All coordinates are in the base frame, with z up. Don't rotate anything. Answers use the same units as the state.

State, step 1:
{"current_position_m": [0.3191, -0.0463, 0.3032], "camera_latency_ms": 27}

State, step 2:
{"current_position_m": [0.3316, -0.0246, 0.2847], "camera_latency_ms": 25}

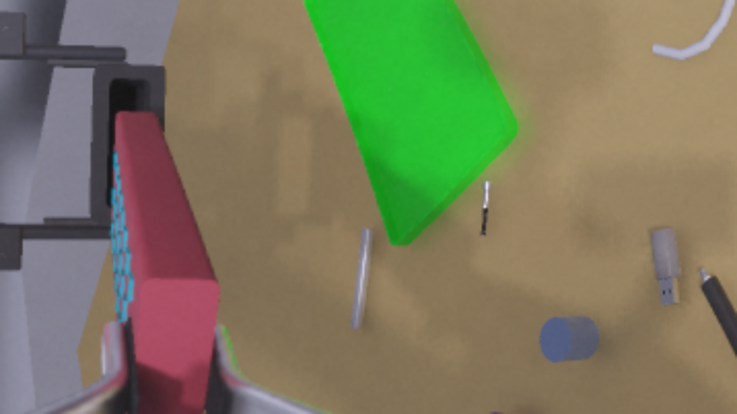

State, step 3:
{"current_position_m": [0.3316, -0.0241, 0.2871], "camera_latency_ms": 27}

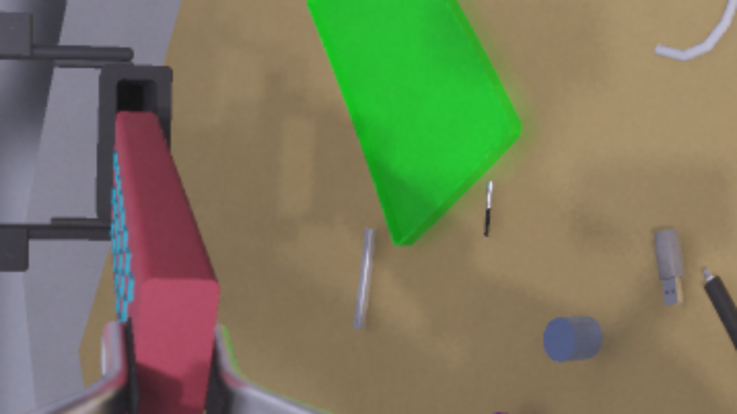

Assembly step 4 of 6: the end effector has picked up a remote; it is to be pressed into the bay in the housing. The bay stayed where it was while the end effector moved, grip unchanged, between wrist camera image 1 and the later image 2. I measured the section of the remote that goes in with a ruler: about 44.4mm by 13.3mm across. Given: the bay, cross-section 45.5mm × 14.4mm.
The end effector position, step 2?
[0.3316, -0.0246, 0.2847]
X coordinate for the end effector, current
0.3316
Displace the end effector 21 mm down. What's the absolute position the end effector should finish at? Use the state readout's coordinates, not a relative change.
[0.3316, -0.0241, 0.2661]
